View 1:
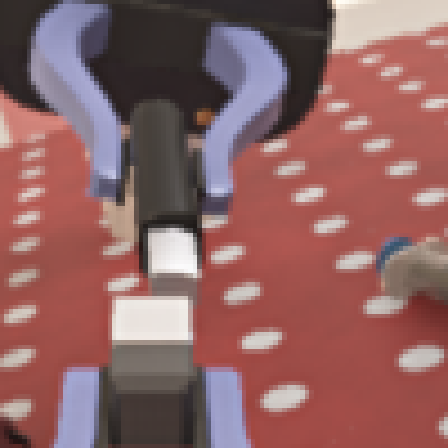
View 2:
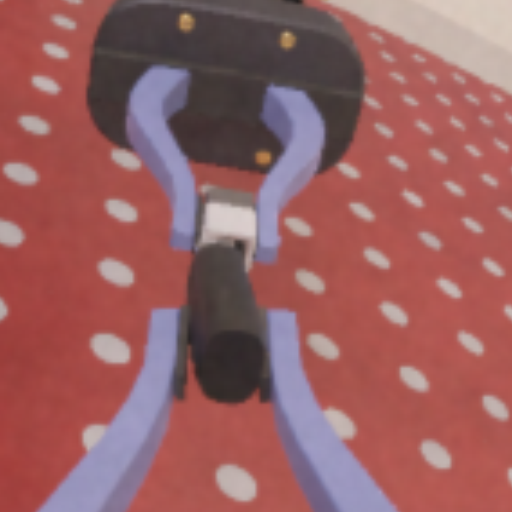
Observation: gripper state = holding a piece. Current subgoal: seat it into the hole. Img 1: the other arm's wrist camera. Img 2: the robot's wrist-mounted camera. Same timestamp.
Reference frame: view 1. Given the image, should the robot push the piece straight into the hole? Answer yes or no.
No. Swing the piece's tail end 3 degrees right and 9 degrees farther from the camera, pivoting on its tip. Twist it 2 degrees counterclockwise, as seen from its tail end. Shift the piece 3.7 mm left and 2.6 mm farther from the camera. Then push it straight in.
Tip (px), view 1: [175, 293]
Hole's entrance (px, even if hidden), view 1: [151, 331]
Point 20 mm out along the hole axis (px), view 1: [151, 272]
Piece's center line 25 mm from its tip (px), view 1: [165, 206]
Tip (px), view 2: [211, 258]
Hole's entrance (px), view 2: [226, 255]
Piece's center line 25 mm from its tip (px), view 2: [219, 302]
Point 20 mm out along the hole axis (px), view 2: [226, 302]
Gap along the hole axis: 7.3 mm
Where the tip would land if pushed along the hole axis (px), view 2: [211, 242]
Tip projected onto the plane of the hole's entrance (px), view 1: [176, 315]
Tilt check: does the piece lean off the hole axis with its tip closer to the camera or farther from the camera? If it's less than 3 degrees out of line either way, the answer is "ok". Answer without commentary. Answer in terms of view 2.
Farther
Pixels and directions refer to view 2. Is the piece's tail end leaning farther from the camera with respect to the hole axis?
No
